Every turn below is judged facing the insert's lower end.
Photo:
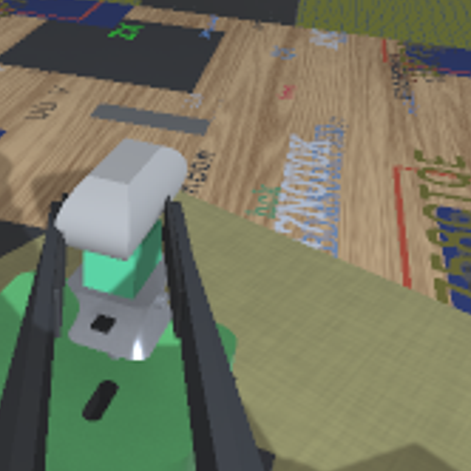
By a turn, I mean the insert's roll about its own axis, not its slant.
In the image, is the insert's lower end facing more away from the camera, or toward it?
away
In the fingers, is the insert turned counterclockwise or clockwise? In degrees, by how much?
counterclockwise, 24 deg
